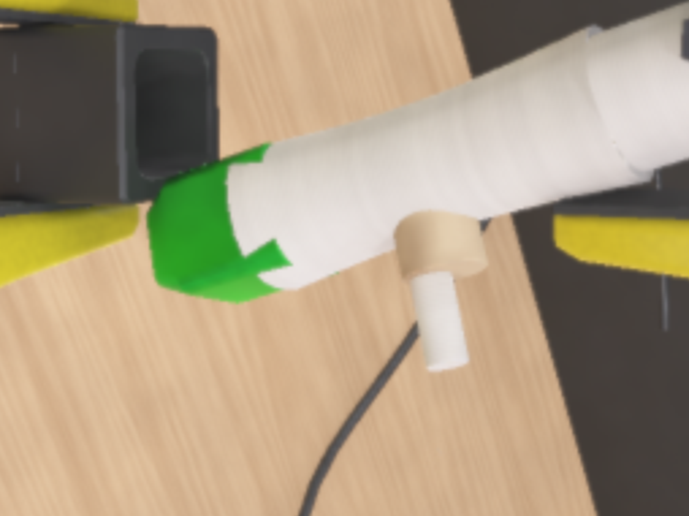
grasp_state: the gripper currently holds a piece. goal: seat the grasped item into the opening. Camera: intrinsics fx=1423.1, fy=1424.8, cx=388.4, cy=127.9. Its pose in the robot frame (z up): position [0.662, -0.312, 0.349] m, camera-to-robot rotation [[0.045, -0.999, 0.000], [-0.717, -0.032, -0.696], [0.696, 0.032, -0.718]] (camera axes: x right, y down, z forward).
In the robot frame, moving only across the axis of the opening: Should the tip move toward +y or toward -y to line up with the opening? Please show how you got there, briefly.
Move toward the bottom of the picture ≈ -11.7 mm, along [-1.00, 0.02, 0.04]
Move further from the camera ≈ 1.2 mm, along [-0.03, -0.94, -0.34]
y: -11.7 × 0.02 + 1.2 × -0.94 = -1.4 mm
Answer: -y
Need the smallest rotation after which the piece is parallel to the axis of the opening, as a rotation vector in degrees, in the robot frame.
[-1, -17, -6]
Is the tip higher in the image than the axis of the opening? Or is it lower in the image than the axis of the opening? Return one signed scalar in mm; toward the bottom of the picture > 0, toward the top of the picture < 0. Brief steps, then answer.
Tip at (173, 251), opening at (174, 112)
Gap along the axis ≈ 1.3 mm
Pushed straight in, it lands at (161, 250)
Its miss has a component of 139.0 px toward the bottom of the picture
Scale that way ≈ 11.84 px/mm
Offset = 139.0 / 11.84 = 11.7 mm
Answer: 11.7
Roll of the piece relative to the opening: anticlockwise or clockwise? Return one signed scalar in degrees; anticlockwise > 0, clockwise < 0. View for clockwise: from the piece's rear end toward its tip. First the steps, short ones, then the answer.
Across its tip, its midline runs from (168, 213) to (179, 290)
Matched to the opening, that would run from (162, 212) to (185, 290)
So it's rolled about 14° clockwise
Answer: -14
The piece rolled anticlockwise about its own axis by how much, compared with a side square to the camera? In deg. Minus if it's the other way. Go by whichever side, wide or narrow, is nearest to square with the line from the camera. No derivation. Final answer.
-18
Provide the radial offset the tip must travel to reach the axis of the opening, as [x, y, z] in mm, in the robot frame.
[11.7, -1.3, -0.9]
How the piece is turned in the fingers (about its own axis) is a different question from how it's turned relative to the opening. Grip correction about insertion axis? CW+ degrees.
-23°
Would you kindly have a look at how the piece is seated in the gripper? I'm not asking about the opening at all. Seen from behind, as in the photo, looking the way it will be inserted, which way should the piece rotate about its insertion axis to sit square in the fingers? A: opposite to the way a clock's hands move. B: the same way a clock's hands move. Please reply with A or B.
A
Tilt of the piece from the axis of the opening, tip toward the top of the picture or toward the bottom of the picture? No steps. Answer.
down
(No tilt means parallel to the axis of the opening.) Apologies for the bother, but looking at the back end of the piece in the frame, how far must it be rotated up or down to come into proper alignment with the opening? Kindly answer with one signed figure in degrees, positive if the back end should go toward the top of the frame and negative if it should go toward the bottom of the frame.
-18°
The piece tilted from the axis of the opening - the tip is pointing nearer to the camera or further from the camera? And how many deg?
1 degree nearer
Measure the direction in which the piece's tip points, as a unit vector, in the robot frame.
[-0.34, 0.34, -0.88]
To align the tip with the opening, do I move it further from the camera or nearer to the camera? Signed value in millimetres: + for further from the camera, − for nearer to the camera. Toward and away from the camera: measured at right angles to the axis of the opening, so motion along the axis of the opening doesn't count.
1.2
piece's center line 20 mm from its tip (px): (380, 183)
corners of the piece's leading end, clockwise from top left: (144, 207), (191, 218), (202, 294), (154, 286)
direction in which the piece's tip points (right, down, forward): [-0.87, 0.30, 0.39]
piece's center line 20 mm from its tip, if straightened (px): (388, 263)
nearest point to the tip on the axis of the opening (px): (186, 112)
